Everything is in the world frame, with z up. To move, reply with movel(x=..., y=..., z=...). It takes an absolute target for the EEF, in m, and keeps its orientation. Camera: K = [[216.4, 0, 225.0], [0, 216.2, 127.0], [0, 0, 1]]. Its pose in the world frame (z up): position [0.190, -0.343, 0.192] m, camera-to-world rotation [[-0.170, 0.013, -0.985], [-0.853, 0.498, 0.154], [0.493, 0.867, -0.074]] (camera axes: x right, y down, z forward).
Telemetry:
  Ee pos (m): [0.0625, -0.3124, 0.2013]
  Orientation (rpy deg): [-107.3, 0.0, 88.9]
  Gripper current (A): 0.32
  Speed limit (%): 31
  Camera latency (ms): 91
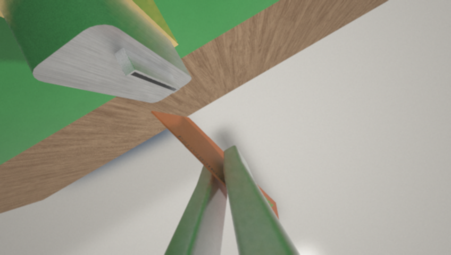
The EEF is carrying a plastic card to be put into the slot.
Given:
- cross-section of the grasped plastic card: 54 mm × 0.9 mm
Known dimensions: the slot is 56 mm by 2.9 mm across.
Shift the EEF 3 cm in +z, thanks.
movel(x=0.0625, y=-0.3124, z=0.2313)
